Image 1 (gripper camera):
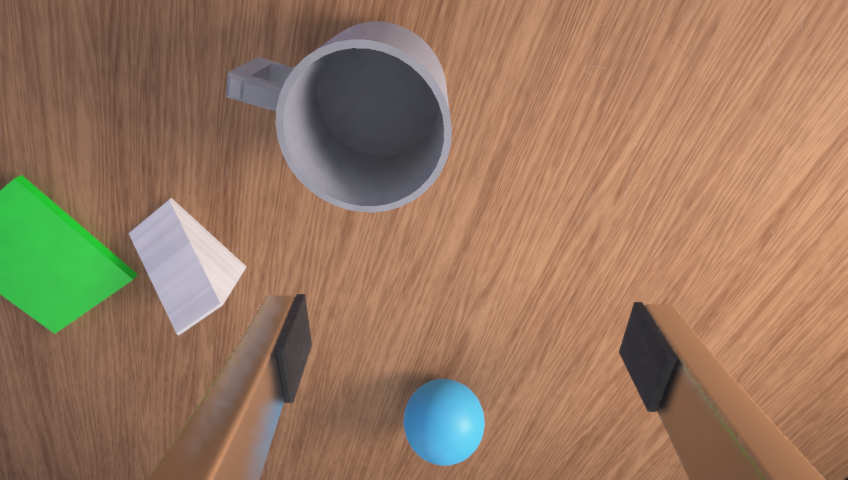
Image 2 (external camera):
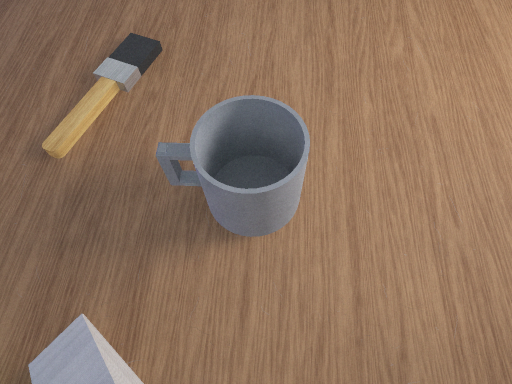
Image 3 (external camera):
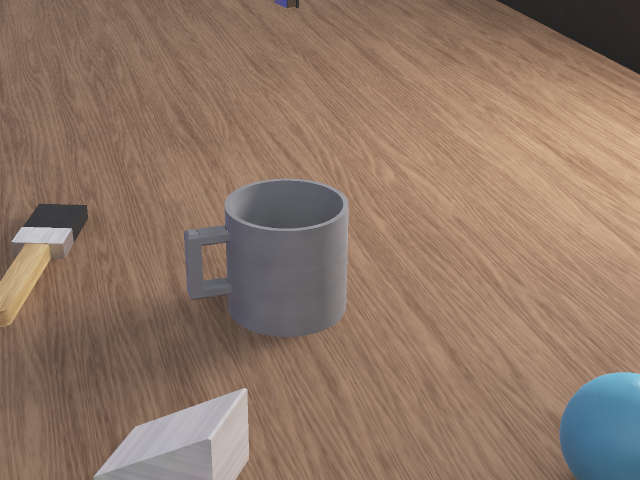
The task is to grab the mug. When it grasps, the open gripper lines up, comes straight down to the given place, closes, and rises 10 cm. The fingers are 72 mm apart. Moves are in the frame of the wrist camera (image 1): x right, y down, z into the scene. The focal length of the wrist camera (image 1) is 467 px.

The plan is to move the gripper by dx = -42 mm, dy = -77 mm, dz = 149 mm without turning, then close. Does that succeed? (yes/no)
no

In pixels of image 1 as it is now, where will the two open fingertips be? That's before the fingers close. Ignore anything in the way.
(298, 132) and (430, 135)

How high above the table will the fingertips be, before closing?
44 mm
